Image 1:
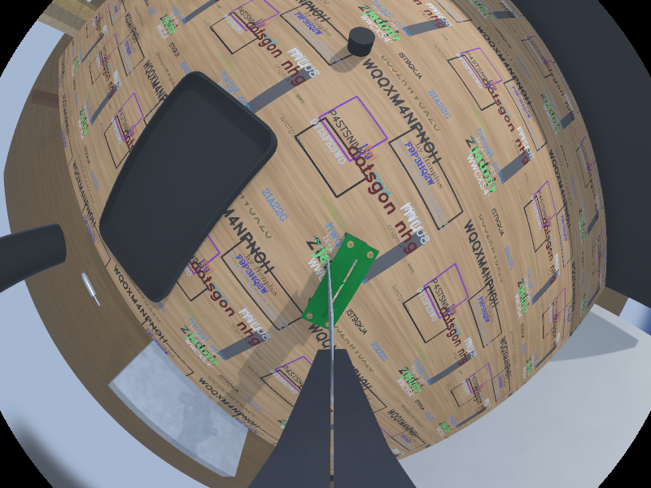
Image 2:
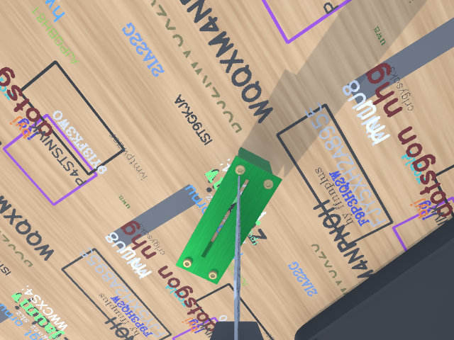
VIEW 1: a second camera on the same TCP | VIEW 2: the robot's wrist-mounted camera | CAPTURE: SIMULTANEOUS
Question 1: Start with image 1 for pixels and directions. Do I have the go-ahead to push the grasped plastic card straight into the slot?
No. Twist the grasped plastic card 29° clockwise, as seen from its rear end. Shift the grasped plastic card 8.4 mm to the right and 1.0 mm away from the viewer. Then push it straight in.
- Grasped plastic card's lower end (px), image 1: [328, 290]
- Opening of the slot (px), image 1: [339, 290]
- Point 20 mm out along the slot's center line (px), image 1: [341, 301]
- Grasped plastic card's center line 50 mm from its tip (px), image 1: [330, 324]
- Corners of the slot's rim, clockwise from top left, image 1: [355, 259], [358, 261], [324, 317], [322, 316]
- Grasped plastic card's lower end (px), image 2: [239, 220]
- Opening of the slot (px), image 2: [224, 220]
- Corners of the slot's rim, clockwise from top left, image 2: [245, 179], [249, 181], [204, 257], [201, 255]
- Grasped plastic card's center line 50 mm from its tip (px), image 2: [238, 278]
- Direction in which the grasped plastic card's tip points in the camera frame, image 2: [0.05, -0.31, 0.95]
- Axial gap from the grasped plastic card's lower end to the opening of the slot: 0.2 mm
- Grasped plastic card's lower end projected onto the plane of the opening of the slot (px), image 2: [239, 220]
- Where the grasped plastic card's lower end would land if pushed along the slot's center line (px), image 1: [328, 290]
